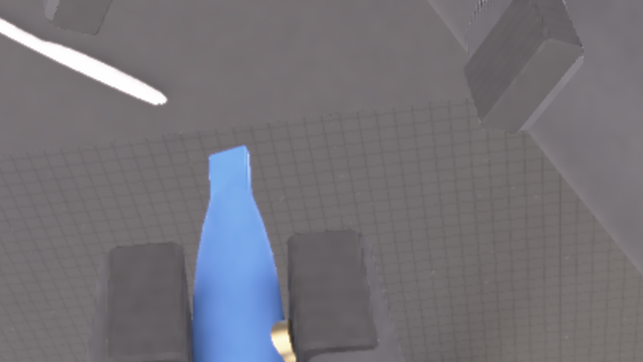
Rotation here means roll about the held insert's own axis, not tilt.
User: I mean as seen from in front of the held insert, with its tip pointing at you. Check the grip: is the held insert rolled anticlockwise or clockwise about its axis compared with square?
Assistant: clockwise

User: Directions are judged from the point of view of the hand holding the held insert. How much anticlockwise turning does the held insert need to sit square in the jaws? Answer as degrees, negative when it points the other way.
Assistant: -18.4

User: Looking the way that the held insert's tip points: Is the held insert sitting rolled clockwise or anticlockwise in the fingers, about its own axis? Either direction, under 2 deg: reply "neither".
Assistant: anticlockwise

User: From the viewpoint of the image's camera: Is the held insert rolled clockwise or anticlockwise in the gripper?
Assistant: anticlockwise
